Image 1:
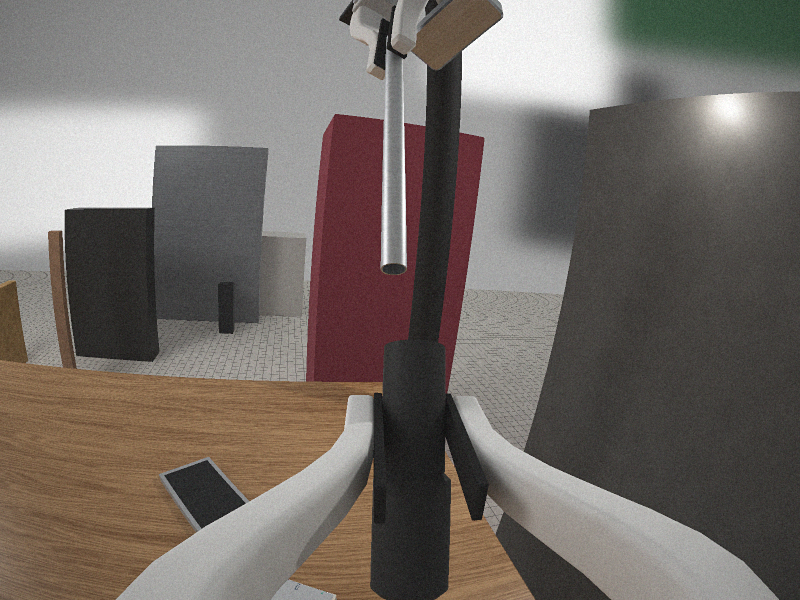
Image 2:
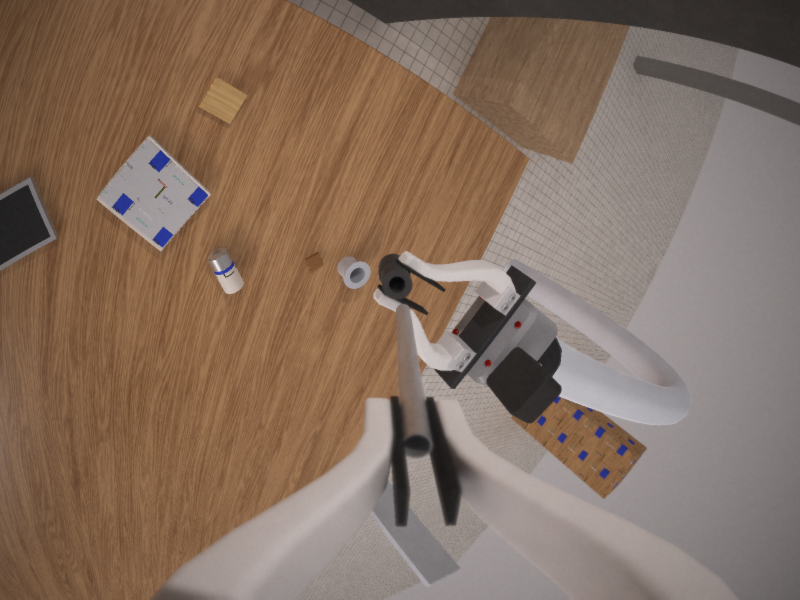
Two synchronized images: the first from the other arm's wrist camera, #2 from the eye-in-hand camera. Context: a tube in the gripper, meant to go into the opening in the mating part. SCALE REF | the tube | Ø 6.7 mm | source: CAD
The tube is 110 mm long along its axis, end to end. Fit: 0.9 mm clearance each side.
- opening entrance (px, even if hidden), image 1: (414, 348)
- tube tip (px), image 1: (393, 269)
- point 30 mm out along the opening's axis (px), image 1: (415, 244)
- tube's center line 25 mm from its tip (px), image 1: (393, 191)
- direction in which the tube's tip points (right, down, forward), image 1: [0.01, 0.92, -0.39]
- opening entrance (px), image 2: (397, 284)
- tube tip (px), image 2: (403, 310)
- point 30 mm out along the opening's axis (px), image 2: (400, 297)
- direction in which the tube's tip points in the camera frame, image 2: [-0.02, -0.23, 0.97]
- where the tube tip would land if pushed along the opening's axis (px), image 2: (400, 302)
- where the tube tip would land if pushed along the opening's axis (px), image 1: (391, 339)

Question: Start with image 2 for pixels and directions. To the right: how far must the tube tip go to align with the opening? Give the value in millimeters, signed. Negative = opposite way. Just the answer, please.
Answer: -2

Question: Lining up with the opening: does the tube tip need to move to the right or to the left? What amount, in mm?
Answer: 2 mm left

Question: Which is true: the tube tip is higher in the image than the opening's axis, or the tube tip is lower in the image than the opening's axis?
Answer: lower

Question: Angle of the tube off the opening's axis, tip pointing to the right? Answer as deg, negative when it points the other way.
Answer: 2.0

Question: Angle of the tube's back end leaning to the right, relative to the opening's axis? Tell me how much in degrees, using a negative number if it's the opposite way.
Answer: -2.0

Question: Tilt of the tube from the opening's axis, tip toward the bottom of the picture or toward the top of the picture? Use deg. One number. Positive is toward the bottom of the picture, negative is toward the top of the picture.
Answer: -0.7
